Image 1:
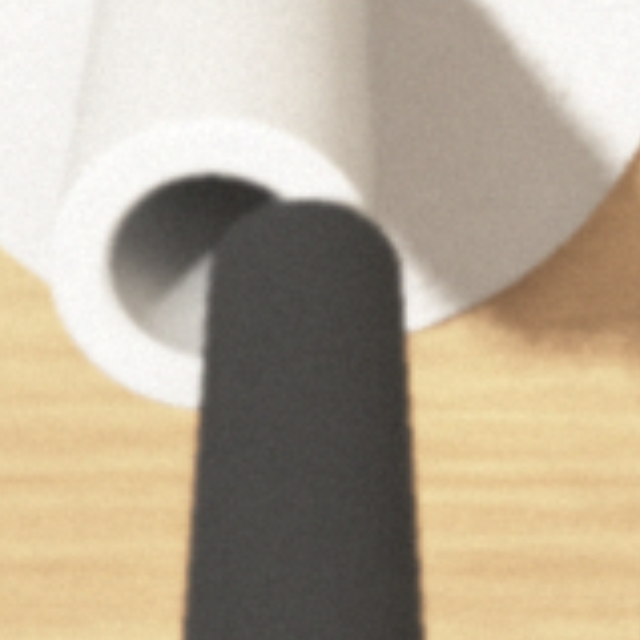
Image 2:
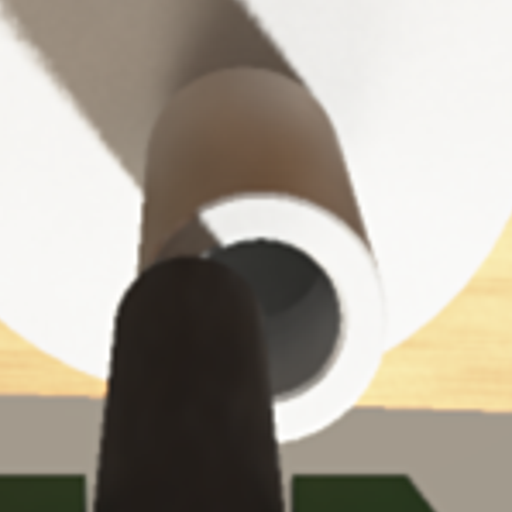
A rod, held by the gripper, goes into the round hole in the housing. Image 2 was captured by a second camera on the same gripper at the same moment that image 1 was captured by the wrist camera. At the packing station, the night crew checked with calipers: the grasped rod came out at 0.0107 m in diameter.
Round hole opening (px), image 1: [213, 272]
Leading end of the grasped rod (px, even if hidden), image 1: [305, 276]
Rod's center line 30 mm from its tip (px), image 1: [303, 592]
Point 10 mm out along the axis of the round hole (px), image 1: [207, 363]
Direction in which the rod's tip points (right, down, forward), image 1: [0.00, -0.42, 0.91]
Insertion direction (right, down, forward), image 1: [0.00, -0.42, 0.91]
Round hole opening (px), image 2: [260, 319]
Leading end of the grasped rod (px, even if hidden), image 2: [188, 327]
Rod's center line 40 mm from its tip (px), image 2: [188, 502]
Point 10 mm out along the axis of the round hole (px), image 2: [264, 355]
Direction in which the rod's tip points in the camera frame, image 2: [0.00, -0.08, 1.00]
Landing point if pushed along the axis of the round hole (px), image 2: [188, 322]
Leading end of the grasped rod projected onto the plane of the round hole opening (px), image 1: [305, 265]

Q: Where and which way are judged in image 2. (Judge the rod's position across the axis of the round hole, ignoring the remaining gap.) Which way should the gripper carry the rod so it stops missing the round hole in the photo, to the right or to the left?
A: It should carry it to the right.

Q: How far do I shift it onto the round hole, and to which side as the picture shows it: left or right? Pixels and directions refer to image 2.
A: 5.0 mm to the right

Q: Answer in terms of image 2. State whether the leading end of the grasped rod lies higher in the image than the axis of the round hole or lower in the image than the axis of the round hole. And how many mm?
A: Lower, 0.3 mm
